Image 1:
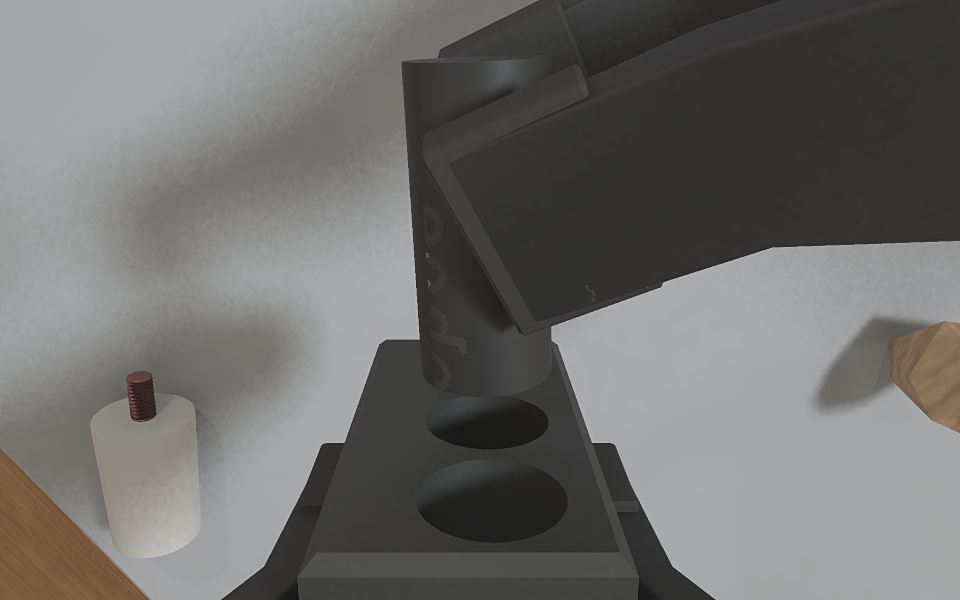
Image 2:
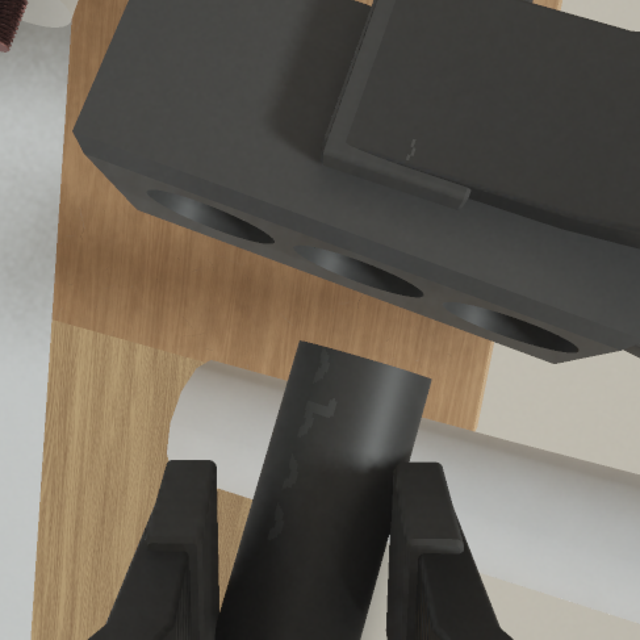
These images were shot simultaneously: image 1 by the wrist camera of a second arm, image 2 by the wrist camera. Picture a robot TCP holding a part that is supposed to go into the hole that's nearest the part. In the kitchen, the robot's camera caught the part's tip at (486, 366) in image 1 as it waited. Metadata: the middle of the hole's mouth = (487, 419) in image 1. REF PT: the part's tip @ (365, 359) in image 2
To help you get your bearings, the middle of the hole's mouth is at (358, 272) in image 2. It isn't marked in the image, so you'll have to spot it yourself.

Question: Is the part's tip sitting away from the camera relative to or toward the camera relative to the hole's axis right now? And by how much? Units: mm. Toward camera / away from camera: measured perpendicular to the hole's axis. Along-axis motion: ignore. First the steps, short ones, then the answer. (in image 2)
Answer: Image 2: tip at (365, 359), hole at (358, 272)
Image 1: tip at (486, 366), hole at (487, 419)
Let g be the gap along the axis, d the offset away from image 2's camera, and s the offset to the right in image 2
s ≈ 5.0 mm
In image 2 it looks 10.7 mm out along the axis: 0.99 g + 0.15 d = 10.7
In image 1 it looks -0.2 mm across the axis (right is positive): -1.0 d + 0.03 s = -0.2
Solving: g = 10.8 mm, d = 0.4 mm
=> 0.4 mm away

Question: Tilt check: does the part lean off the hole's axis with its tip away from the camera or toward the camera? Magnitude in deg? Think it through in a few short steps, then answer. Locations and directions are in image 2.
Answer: Tip at (365, 359)
30 mm back along its center line: (302, 582)
If it were straight, that would be at (285, 578)
The difference has a component of 1.5 px away from the camera
At about 1.4 px/mm, that's 1.5 / 1.4 = 1.1 mm
Its back end leans asin(1.1 / 30) = 2° that way, so its tip points toward the camera
=> 2° toward

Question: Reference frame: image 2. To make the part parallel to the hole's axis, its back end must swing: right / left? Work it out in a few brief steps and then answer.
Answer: Tip at (365, 359)
30 mm back along its center line: (302, 582)
If it were straight, that would be at (285, 578)
The difference has a component of 17.1 px right
At about 7.75 px/mm, that's 17.1 / 7.75 = 2.2 mm
Its back end leans asin(2.2 / 30) = 4° that way, so its tip points left
=> left

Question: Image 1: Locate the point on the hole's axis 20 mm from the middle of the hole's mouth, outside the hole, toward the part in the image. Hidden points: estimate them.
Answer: (488, 294)

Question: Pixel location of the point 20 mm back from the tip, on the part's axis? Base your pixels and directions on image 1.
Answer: (482, 229)

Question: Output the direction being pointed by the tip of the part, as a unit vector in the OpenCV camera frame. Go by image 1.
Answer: [0.04, 0.93, 0.36]

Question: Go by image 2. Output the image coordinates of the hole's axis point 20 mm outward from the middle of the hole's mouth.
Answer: (306, 411)

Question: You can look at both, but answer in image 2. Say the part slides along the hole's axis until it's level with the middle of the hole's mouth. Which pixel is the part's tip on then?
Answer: (392, 285)

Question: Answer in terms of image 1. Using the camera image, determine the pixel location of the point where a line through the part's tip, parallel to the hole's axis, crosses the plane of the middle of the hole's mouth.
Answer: (485, 434)

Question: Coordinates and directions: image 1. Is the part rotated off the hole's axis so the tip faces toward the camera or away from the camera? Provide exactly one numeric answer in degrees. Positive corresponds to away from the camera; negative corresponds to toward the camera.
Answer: 4

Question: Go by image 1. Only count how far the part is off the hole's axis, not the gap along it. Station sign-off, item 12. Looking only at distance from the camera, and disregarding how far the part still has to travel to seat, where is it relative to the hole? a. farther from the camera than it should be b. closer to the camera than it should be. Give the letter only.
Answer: b

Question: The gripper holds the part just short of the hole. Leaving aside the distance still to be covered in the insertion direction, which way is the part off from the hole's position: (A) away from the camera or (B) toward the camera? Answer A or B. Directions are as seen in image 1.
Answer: B

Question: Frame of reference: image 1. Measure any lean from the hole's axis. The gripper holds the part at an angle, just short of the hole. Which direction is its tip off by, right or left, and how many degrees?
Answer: Right, 2 degrees

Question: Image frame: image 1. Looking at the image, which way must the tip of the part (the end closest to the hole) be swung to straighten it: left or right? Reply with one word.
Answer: left
